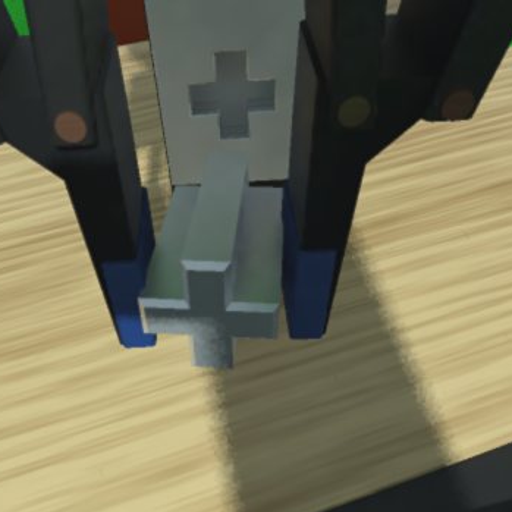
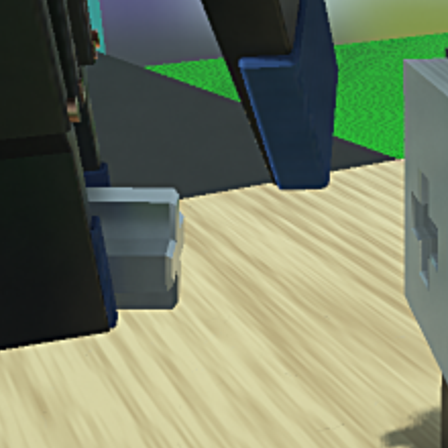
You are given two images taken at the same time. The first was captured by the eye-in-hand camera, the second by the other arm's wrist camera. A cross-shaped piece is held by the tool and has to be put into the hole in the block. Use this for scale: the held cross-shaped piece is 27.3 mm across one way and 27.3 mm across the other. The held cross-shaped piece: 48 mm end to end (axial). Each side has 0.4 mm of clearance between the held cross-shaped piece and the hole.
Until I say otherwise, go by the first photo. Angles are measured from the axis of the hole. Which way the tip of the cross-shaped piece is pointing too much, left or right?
It points too much to the right.

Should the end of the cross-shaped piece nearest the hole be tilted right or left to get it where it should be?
left

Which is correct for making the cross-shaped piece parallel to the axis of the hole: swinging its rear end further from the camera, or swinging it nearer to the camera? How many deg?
3.5 degrees further

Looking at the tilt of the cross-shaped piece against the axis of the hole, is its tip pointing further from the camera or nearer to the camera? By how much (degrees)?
3.5 degrees further

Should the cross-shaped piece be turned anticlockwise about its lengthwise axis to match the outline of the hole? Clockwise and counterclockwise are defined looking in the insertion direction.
Yes

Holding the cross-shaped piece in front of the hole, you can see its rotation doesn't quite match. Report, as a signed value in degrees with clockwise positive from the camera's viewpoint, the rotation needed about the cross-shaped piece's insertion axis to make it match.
-1.9 degrees

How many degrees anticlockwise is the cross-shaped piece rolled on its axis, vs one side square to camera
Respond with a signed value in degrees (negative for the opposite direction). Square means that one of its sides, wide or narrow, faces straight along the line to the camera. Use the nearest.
10.5

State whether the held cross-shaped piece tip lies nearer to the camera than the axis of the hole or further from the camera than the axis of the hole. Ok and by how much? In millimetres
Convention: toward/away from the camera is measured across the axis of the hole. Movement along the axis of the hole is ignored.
0.0 mm
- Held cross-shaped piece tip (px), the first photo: (230, 200)
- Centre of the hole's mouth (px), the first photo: (232, 98)
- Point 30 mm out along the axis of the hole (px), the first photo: (231, 143)
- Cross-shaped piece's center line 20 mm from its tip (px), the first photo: (222, 244)
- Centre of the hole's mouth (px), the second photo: (423, 229)
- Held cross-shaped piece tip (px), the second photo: (178, 249)
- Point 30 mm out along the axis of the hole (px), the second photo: (305, 238)
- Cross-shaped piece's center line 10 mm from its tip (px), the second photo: (134, 249)
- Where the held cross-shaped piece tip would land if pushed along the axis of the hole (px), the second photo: (423, 229)
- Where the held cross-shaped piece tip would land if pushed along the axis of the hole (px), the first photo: (232, 98)

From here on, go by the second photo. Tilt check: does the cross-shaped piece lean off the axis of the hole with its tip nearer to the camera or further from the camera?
Nearer
